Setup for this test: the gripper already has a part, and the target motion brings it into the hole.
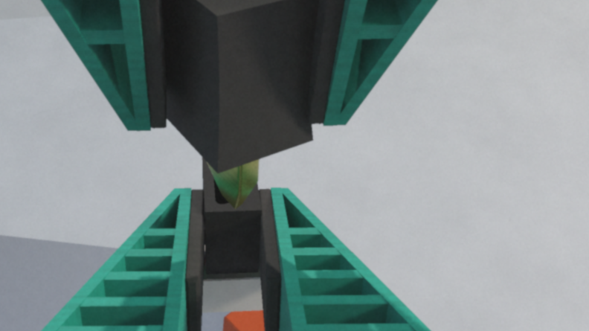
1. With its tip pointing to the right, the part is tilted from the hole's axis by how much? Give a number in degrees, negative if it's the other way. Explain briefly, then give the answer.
Tip at [232, 199]
30 mm back along its center line: [235, 21]
If it were straight, that would be at [235, 21]
The difference has a component of 0.0 px to the left
At about 7.71 px/mm, that's 0.0 / 7.71 = 0.0 mm
Its back end leans asin(0.0 / 30) = 0° that way
So: 0

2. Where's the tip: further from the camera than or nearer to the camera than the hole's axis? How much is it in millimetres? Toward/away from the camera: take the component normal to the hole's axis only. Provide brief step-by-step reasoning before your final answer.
Tip at [232, 199], hole at [230, 182]
Gap along the axis ≈ 6.4 mm
Pushed straight in, it lands at [232, 229]
Its miss has a component of 47.5 px nearer to the camera
Scale that way ≈ 3.79 px/mm
Offset = 47.5 / 3.79 = 12.5 mm
So: Nearer, 12.5 mm

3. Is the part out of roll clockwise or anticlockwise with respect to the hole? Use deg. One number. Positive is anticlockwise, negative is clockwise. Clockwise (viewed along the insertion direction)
+27

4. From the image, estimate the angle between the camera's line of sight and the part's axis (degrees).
50°

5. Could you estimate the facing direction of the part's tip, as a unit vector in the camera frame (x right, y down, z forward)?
[-0.01, 0.76, 0.65]
